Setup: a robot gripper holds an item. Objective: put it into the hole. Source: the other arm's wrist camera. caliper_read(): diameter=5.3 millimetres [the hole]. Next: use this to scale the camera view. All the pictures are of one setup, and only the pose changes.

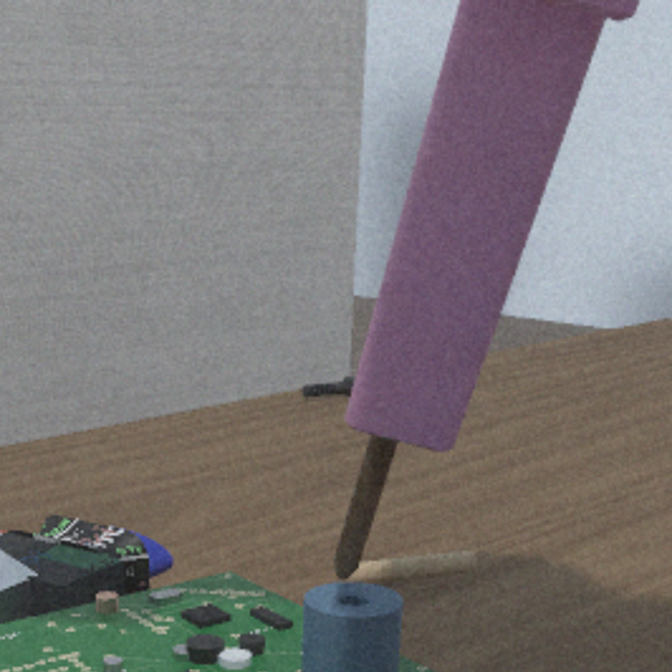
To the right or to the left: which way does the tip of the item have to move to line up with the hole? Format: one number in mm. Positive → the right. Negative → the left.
+2
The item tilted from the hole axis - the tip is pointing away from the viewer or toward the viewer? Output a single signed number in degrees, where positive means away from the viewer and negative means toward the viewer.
+16.4
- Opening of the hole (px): [353, 598]
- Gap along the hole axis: 1 mm

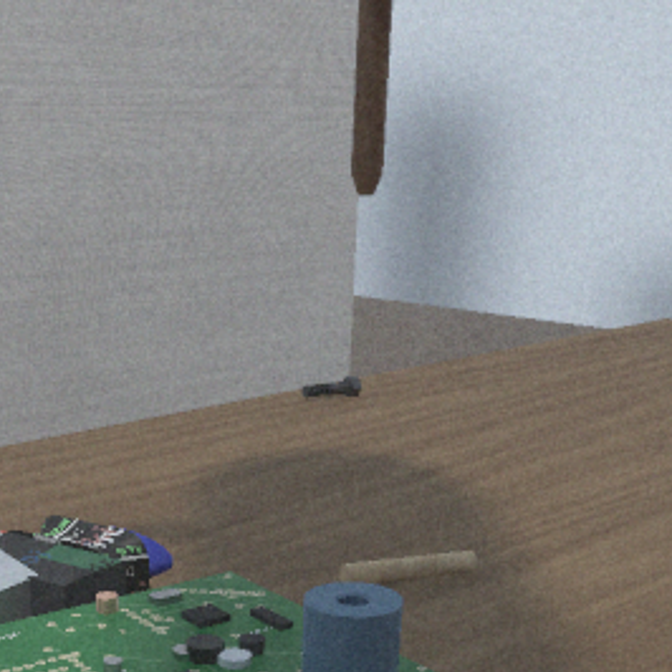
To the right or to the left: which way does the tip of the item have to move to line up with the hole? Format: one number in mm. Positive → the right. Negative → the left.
+1
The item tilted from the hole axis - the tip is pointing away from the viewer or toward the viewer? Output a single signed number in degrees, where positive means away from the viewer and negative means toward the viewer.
+1.1
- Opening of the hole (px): [353, 598]
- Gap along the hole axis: 62 mm

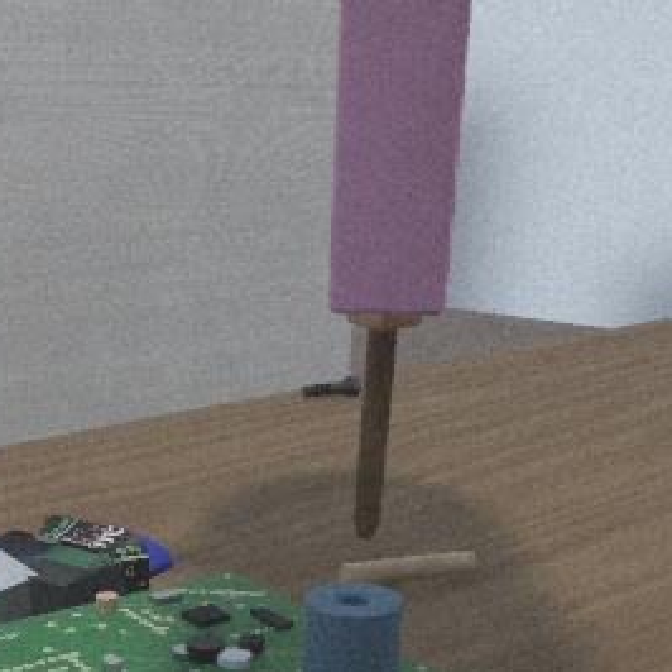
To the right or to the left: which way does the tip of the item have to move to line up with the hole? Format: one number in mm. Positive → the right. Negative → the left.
-1
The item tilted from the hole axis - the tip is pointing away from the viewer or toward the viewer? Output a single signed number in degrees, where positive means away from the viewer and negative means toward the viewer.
+1.3
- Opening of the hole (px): [353, 598]
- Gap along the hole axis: 10 mm

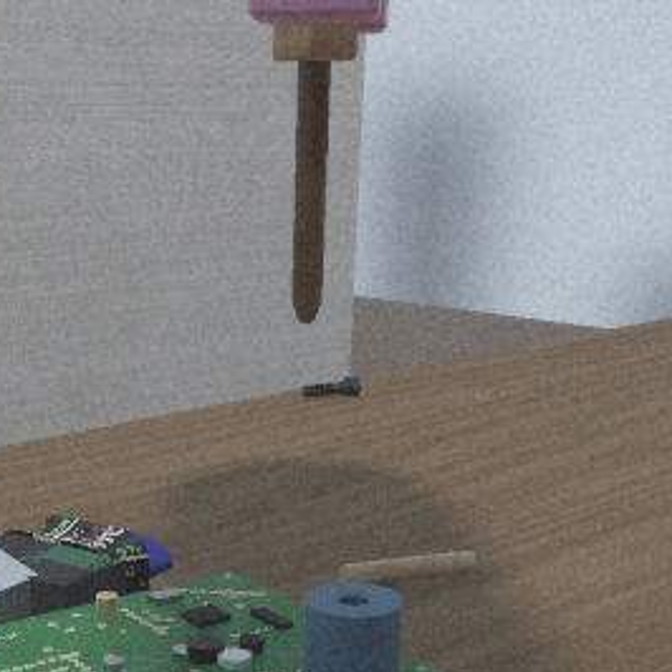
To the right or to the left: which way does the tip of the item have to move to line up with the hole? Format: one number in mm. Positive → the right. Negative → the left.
+10
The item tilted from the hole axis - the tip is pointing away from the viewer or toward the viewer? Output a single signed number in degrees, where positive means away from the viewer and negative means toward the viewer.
+0.2
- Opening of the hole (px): [353, 598]
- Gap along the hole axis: 45 mm

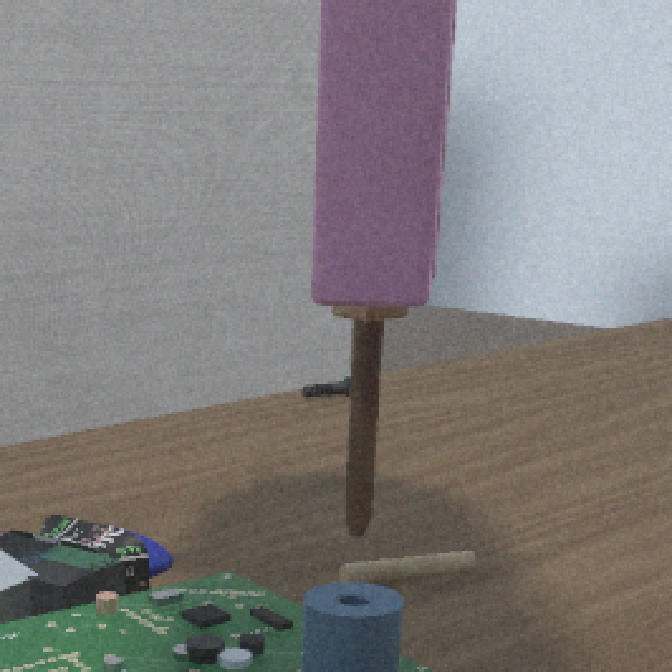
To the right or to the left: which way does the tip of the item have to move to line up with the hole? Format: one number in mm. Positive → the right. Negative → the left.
0
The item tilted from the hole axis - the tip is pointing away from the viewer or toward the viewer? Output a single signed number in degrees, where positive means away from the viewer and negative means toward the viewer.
0.0
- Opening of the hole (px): [353, 598]
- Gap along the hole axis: 11 mm
